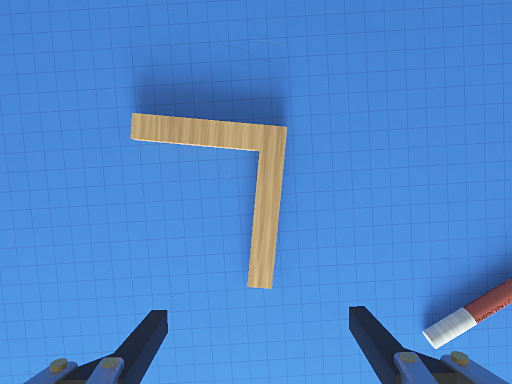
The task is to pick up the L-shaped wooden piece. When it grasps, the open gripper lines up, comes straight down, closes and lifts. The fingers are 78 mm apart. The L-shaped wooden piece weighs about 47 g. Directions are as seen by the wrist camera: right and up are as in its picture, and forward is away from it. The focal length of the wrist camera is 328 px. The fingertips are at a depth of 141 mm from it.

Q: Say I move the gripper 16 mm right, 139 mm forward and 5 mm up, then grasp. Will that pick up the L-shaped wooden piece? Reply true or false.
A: true

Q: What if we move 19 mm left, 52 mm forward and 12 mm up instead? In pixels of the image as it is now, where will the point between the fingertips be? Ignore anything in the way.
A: (226, 264)

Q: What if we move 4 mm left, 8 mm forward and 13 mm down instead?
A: (249, 341)

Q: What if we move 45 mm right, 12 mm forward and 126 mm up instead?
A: (353, 40)
